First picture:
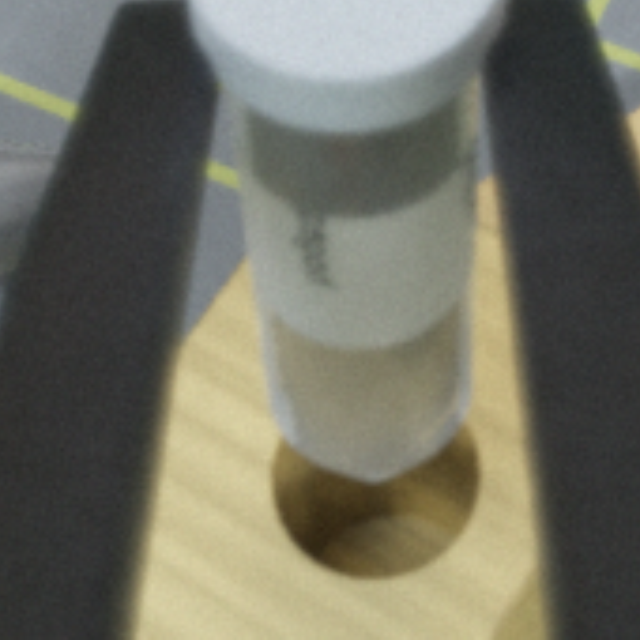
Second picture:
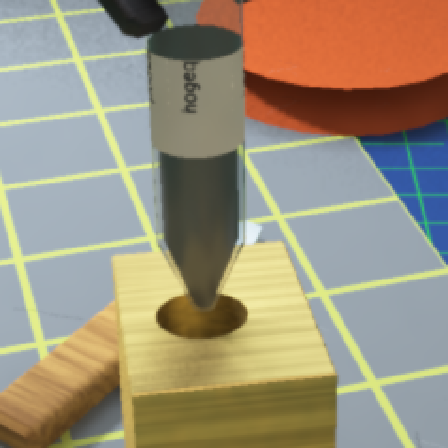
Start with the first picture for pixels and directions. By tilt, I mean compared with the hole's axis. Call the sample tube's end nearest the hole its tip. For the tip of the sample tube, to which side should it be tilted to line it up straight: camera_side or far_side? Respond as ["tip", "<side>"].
["tip", "far_side"]

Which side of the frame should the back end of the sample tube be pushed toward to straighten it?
Left

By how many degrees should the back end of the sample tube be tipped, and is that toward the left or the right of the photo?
2°, toward the left.
